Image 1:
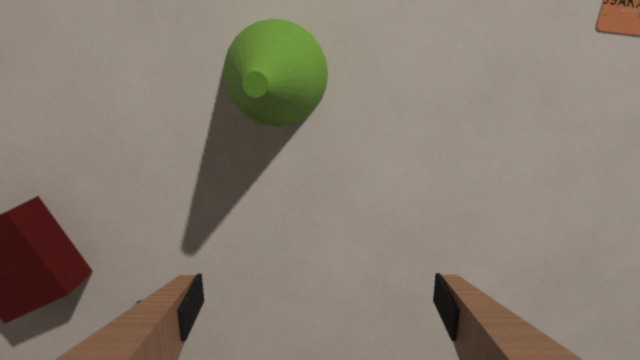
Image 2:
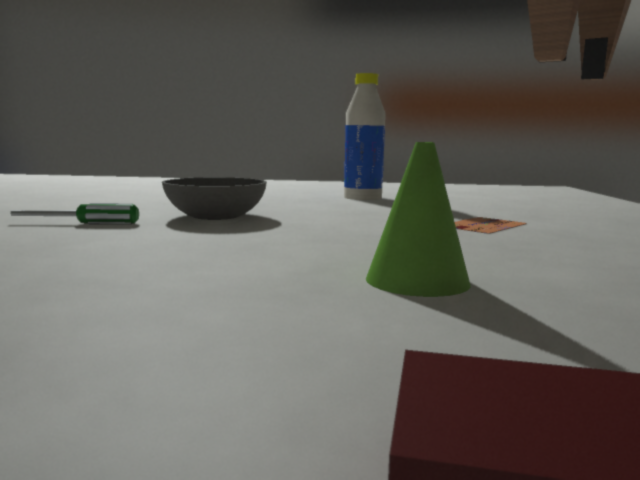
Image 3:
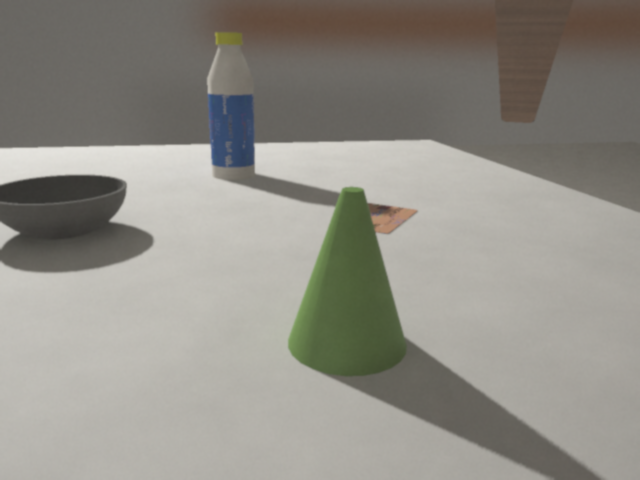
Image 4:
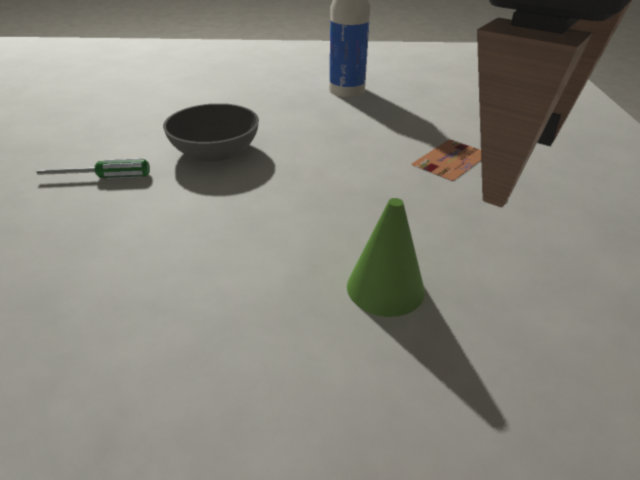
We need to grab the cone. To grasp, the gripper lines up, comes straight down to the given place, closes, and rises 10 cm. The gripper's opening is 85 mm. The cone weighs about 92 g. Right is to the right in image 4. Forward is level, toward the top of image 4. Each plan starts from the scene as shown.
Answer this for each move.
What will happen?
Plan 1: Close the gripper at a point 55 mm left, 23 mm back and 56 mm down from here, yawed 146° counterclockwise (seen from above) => The fingers miss it, and close on air.
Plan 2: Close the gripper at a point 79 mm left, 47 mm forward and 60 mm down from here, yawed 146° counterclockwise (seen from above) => The fingers miss it, and close on air.
